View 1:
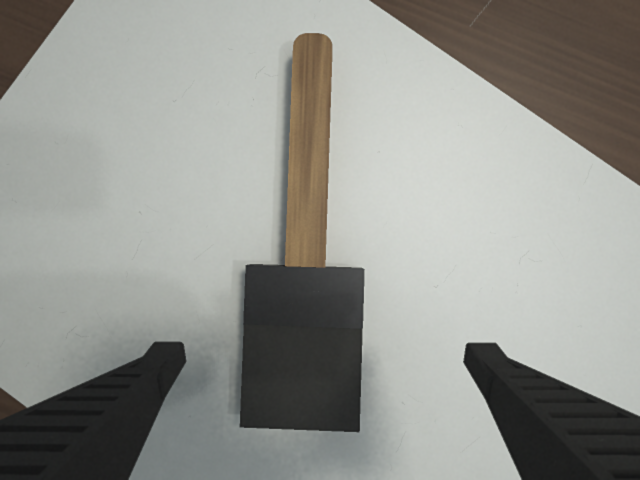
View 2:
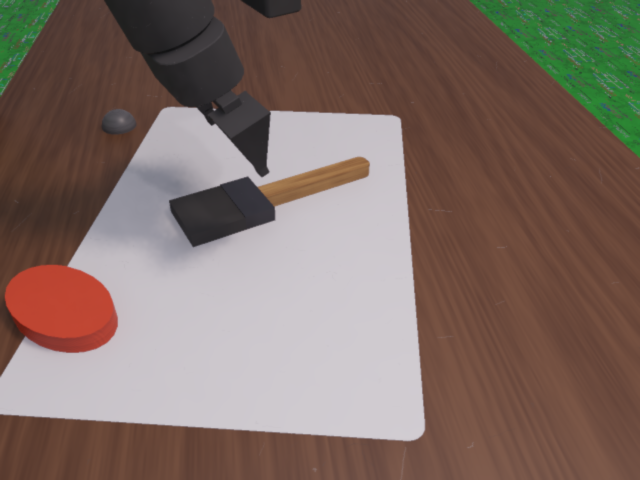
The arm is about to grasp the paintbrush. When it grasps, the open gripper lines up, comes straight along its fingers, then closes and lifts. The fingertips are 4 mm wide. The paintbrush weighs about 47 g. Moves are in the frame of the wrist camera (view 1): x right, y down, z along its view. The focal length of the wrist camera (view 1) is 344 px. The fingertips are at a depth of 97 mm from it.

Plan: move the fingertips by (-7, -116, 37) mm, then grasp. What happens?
The fingers miss it, and close on air.

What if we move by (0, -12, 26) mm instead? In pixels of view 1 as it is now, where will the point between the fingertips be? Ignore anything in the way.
(323, 295)

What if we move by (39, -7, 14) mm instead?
(444, 315)

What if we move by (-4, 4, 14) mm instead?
(312, 349)

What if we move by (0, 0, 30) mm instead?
(323, 325)
